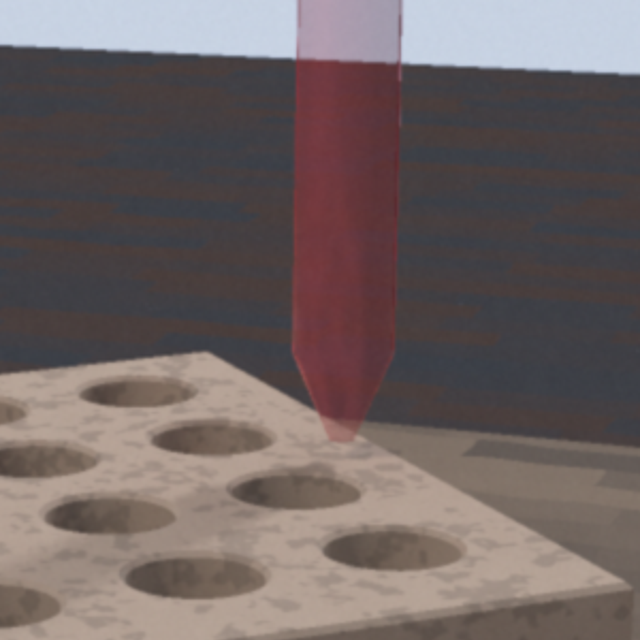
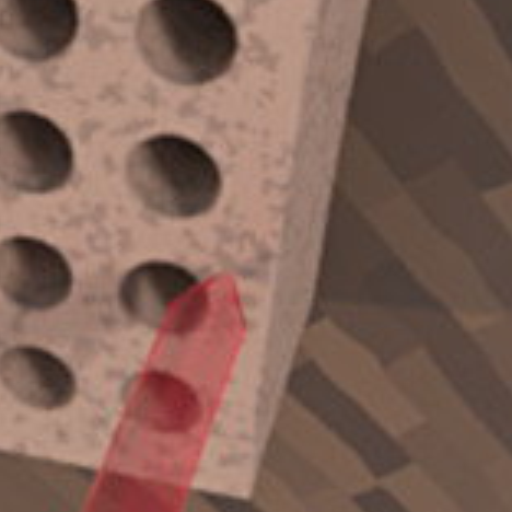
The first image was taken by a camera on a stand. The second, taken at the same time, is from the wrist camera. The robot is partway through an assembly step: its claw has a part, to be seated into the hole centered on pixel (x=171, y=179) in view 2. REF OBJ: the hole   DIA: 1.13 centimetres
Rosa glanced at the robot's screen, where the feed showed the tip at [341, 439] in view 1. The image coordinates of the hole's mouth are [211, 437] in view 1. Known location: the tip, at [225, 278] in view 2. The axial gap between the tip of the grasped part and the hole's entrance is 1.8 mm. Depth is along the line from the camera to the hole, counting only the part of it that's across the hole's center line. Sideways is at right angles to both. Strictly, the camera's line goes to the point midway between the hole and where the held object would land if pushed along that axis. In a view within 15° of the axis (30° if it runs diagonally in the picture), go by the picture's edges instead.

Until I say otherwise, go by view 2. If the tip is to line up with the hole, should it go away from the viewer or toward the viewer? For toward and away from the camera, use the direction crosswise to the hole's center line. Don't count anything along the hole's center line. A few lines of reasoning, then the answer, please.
View 2: tip at [225, 278], hole at [171, 179]
View 1: tip at [341, 439], hole at [211, 437]
Let g be the gap along the axis, d the offset away from view 2's camera, and s the offset to the right in view 2
s ≈ 10.7 mm
In view 2 it looks 7.1 mm out along the axis: 0.6 g + 0.8 d - 0.05 s = 7.1
In view 1 it looks -0.1 mm out along the axis: 0.96 g - 0.28 d + 0.04 s = -0.1
Solving: g = 1.8 mm, d = 8.2 mm
Answer: Toward
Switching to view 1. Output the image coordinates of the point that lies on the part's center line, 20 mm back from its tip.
[345, 221]
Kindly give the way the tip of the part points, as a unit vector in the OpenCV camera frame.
[0.02, 0.96, 0.27]
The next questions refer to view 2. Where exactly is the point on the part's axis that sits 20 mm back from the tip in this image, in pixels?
[177, 393]
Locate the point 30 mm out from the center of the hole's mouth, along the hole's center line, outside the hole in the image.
[80, 351]
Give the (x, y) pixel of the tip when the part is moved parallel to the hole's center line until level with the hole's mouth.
[229, 269]
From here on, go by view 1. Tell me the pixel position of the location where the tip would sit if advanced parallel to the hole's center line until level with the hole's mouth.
[341, 458]
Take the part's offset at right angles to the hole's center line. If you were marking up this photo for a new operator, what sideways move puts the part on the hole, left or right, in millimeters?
Left, 11.8 mm
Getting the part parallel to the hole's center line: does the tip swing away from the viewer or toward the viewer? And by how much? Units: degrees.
0 degrees
